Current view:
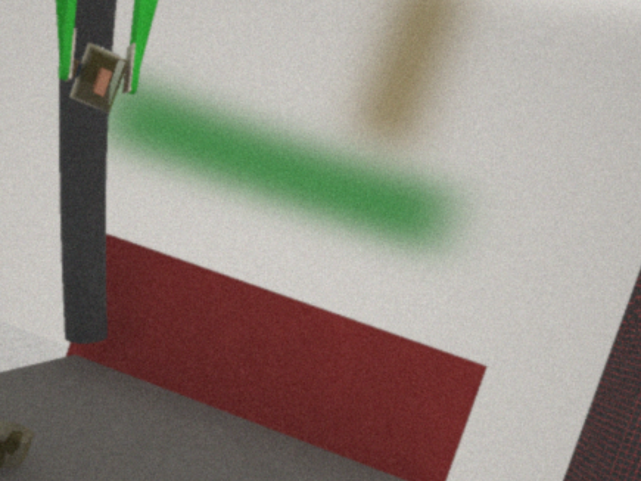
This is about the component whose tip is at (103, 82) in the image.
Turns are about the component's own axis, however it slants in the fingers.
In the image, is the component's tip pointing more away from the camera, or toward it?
Toward

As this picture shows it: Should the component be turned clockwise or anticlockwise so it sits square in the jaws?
Anticlockwise
